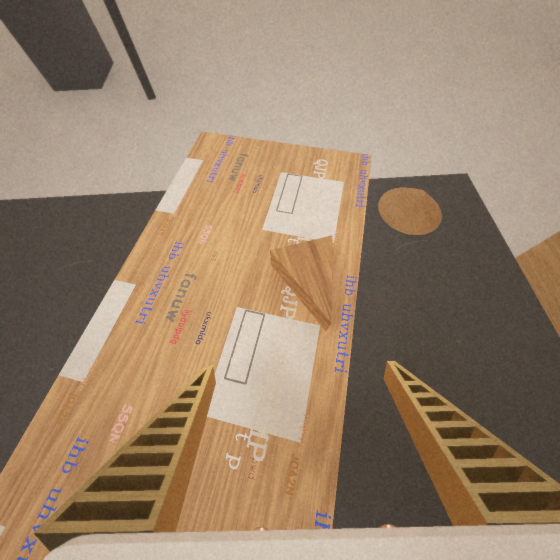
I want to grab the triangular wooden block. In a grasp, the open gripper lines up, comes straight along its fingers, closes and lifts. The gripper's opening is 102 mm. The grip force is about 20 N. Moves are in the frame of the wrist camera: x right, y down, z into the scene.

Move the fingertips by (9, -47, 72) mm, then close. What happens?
It's held firmly, and lifts cleanly.

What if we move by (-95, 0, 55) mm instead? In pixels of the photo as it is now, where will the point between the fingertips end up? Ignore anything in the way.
(179, 346)

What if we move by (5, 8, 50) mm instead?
(301, 358)

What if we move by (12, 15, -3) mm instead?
(320, 398)

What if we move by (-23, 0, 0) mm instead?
(261, 372)

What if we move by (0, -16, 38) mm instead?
(295, 332)

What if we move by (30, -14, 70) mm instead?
(326, 325)

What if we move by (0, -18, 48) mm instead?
(294, 327)

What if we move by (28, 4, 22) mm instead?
(337, 365)
